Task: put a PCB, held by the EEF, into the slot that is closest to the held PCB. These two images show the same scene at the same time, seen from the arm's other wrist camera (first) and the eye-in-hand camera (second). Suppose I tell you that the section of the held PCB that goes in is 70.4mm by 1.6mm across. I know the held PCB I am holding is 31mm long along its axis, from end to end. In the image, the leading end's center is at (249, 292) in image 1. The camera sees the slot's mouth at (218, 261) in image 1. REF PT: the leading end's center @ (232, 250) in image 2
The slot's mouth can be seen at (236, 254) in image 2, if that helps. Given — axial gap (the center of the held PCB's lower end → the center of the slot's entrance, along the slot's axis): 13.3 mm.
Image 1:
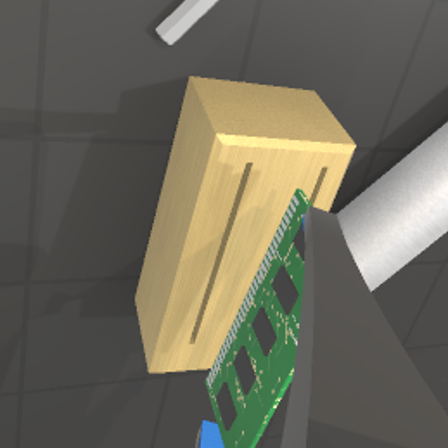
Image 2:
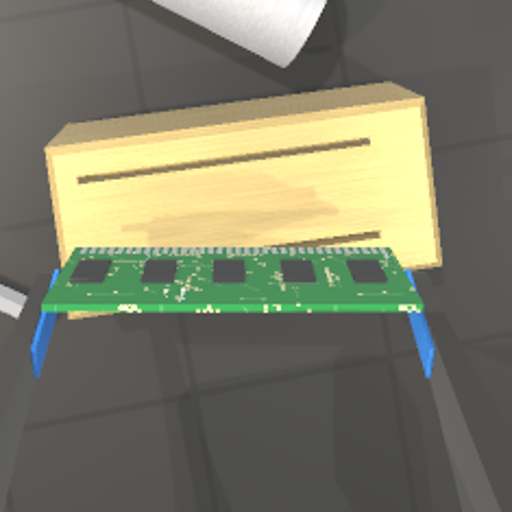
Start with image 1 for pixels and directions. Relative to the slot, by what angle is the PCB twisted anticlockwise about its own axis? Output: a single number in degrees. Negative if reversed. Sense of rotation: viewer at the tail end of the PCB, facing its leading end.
-7
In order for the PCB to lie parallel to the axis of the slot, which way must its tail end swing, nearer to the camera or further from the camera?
Further
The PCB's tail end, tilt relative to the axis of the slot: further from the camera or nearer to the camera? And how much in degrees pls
Nearer, 3 degrees
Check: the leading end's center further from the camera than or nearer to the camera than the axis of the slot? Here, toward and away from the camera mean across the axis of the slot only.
Further
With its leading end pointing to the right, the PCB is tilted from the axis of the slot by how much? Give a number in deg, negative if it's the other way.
-1
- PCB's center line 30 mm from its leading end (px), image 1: (287, 379)
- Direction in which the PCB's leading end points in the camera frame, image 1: [-0.31, -0.49, 0.81]
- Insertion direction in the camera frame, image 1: [-0.30, -0.54, 0.79]
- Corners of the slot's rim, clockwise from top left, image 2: (94, 270), (375, 230), (376, 238), (95, 278)
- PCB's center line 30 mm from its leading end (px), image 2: (232, 306)
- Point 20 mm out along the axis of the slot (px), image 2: (242, 286)
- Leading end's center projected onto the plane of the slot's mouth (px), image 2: (229, 232)
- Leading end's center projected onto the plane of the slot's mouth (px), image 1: (236, 259)
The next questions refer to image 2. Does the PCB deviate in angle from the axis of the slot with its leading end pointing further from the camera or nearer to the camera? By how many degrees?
0 degrees
